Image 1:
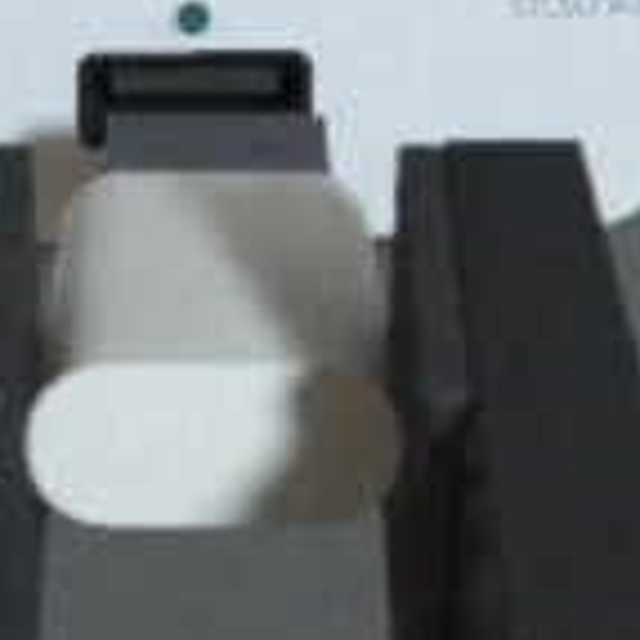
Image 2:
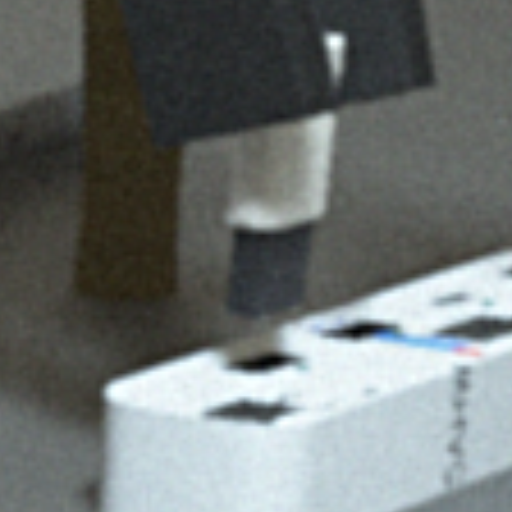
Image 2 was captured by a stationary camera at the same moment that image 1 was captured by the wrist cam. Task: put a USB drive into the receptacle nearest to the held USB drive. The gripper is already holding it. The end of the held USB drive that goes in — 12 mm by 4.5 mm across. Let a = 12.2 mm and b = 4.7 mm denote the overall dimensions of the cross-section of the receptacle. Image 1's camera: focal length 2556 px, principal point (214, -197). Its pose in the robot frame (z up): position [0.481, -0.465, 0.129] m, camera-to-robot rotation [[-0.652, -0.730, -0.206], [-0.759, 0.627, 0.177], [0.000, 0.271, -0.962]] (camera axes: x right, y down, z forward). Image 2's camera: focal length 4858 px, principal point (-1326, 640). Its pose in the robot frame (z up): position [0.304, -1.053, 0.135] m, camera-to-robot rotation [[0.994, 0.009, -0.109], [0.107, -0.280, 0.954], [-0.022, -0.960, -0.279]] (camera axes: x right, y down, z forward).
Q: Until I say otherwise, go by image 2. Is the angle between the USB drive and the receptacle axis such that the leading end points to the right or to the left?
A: Left

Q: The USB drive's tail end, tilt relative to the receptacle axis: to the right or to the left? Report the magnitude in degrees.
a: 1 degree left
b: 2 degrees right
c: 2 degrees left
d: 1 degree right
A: b

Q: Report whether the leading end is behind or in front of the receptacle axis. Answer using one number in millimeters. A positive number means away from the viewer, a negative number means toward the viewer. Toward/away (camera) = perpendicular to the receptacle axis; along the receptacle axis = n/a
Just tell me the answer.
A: -1.1

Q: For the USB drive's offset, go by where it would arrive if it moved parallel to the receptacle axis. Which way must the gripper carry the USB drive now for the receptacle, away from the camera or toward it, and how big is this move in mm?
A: Away from the camera, 1.1 mm.
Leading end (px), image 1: (216, 150)
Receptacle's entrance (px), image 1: (194, 100)
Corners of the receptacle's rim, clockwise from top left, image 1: (88, 64), (299, 61), (300, 136), (90, 140)
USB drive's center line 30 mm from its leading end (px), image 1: (214, 398)
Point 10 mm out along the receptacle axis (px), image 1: (193, 171)
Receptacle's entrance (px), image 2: (265, 363)
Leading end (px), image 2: (264, 309)
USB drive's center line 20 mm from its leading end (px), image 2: (281, 155)
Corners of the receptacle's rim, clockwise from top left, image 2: (224, 369), (271, 352), (305, 358), (258, 374)
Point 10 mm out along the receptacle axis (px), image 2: (270, 287)
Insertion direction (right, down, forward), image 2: [0.02, 0.96, 0.28]
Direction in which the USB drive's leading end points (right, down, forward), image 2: [-0.01, 0.95, 0.31]
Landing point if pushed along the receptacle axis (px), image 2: (260, 365)
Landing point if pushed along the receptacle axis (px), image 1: (216, 99)

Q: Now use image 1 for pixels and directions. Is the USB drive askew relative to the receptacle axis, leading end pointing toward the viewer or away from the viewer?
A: Away

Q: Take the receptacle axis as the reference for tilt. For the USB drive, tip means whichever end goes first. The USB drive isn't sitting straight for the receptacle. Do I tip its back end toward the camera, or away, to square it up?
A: Away

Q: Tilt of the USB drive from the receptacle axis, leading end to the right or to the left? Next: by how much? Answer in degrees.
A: 0 degrees
